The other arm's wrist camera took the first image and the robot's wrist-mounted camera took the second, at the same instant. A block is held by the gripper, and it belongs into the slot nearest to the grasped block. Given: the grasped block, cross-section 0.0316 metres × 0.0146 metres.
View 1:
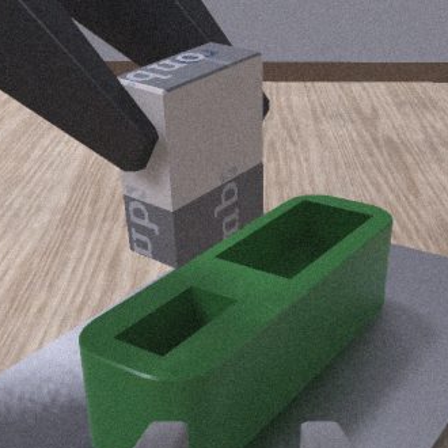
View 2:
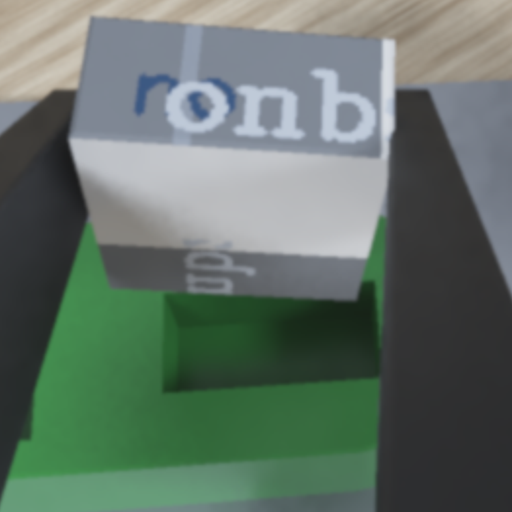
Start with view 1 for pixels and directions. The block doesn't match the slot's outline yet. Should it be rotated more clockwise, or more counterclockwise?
It should be rotated more counterclockwise.

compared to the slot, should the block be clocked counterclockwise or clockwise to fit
counterclockwise

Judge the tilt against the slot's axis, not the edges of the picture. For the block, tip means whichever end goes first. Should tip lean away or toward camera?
toward

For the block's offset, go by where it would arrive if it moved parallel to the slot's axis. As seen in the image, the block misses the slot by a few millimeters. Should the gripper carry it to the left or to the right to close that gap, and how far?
To the left, 5.9 mm

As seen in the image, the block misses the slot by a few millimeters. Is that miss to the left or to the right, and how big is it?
To the right, 5.9 mm

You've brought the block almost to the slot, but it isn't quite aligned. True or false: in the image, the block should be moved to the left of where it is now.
True

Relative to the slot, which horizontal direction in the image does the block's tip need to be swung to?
Left

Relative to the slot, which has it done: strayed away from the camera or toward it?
toward

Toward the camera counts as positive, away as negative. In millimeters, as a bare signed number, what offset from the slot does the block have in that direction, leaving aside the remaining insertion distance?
0.8
